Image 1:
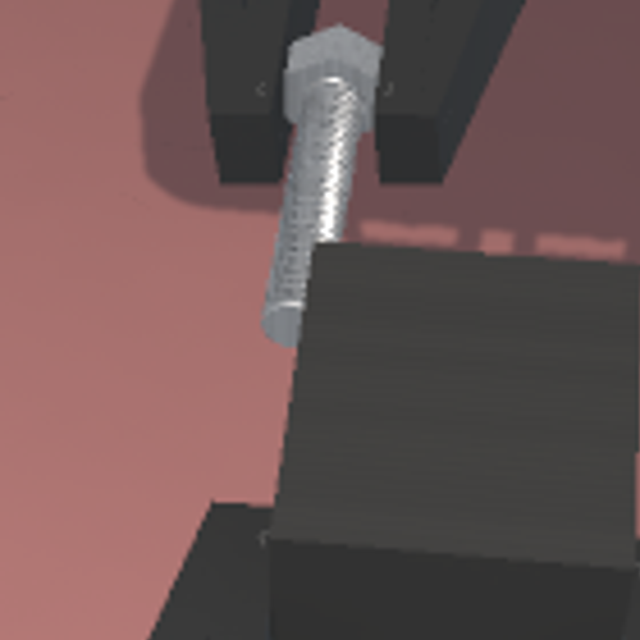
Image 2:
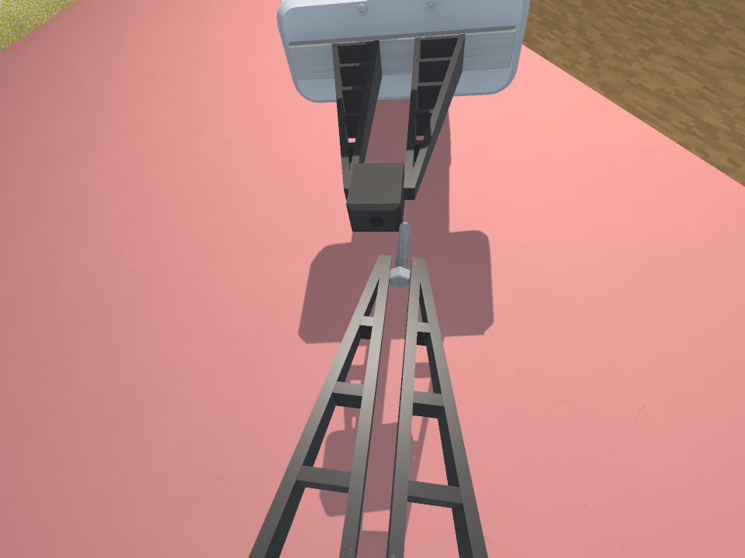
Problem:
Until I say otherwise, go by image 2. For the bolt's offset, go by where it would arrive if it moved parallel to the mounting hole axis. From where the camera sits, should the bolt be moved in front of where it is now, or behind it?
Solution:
in front
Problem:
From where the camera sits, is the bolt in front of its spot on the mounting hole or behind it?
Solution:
behind
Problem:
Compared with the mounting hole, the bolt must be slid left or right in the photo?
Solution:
Left
